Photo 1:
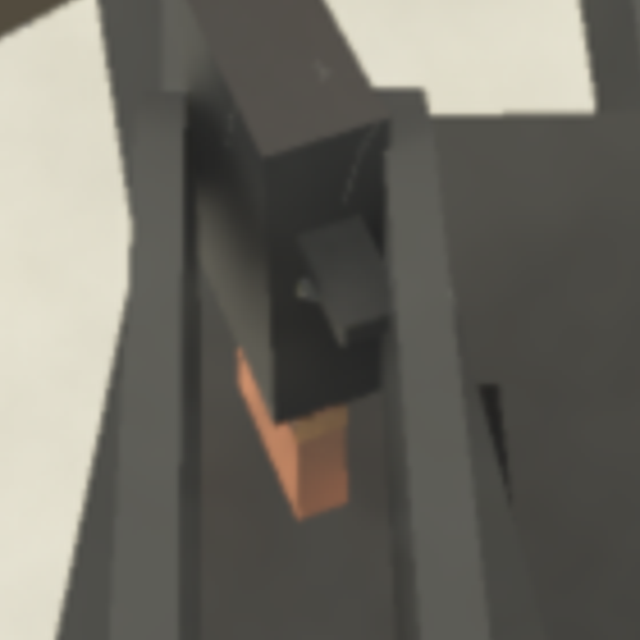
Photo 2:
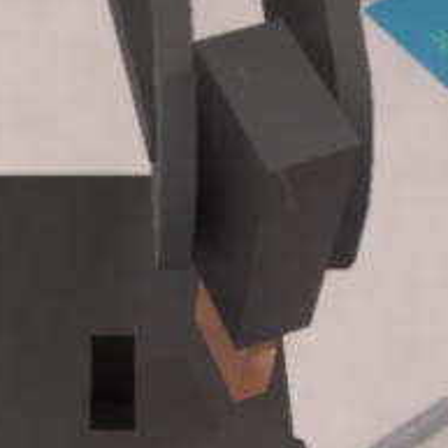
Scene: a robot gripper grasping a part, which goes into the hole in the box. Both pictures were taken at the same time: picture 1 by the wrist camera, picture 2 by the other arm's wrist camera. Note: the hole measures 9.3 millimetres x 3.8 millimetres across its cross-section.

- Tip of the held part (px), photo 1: (292, 446)
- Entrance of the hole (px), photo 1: (472, 466)
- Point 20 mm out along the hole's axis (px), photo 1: (490, 265)
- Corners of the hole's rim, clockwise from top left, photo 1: (429, 385), (499, 384), (517, 553), (443, 553)
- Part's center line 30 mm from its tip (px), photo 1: (280, 69)
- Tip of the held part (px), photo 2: (229, 356)
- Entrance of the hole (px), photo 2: (112, 381)
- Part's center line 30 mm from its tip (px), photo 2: (272, 109)
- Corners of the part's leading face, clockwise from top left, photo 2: (196, 322), (224, 313), (263, 391), (235, 401)
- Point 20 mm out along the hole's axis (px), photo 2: (110, 228)
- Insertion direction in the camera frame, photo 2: [0.00, 0.62, 0.78]
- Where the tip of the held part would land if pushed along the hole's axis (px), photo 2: (226, 377)
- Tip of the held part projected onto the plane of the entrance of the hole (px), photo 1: (293, 475)
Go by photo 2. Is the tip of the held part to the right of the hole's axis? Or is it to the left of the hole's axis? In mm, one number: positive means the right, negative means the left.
9.4
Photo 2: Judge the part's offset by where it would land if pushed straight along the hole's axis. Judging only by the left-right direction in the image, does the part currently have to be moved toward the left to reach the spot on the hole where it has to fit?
Yes
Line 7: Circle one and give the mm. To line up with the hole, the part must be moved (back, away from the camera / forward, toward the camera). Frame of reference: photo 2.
Forward, toward the camera, 1.2 mm
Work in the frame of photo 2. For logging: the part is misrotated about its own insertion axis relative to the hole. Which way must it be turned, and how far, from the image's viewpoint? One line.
clockwise 21 degrees
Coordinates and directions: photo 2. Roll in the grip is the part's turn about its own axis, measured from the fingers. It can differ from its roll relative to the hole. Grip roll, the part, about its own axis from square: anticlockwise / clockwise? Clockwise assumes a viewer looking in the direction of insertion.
Anticlockwise
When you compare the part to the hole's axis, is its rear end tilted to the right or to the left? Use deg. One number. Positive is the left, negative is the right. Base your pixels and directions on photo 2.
0
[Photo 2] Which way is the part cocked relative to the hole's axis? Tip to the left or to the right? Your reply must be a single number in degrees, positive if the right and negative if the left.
0
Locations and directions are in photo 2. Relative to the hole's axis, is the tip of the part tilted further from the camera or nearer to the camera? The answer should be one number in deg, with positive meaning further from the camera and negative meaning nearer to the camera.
4
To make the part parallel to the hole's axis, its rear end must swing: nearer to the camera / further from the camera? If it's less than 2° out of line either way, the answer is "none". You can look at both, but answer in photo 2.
Further
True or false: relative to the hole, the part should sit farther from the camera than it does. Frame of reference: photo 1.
True
